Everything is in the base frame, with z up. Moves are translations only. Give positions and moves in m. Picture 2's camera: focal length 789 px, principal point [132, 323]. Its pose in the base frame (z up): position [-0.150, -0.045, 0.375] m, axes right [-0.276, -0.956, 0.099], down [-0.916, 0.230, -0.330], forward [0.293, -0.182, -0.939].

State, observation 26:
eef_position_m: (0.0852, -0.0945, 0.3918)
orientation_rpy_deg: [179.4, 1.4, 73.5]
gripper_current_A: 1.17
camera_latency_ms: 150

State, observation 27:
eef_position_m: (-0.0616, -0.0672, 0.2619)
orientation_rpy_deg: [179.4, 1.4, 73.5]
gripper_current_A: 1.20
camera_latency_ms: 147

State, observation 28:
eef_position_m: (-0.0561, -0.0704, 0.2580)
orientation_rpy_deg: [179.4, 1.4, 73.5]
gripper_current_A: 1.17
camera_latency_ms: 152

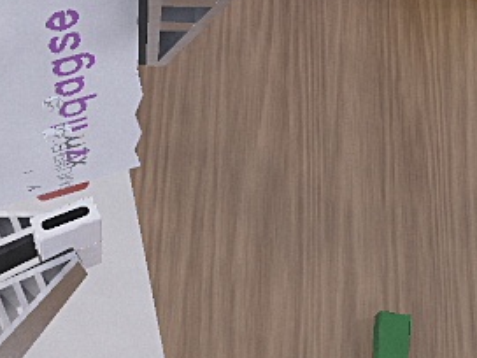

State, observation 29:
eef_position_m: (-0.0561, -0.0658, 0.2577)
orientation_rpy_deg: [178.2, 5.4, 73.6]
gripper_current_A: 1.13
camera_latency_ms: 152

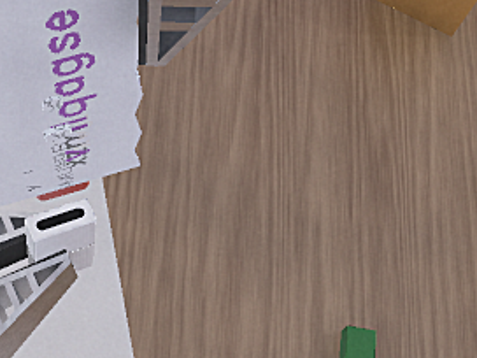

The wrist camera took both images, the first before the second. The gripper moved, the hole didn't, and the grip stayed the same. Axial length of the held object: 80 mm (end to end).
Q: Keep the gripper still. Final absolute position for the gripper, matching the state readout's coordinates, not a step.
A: (-0.0561, -0.0658, 0.2577)
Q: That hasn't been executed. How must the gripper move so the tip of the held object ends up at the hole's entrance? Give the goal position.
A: (-0.0550, -0.0658, 0.2395)
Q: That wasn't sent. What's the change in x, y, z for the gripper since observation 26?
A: (-0.1413, 0.0287, -0.1341)
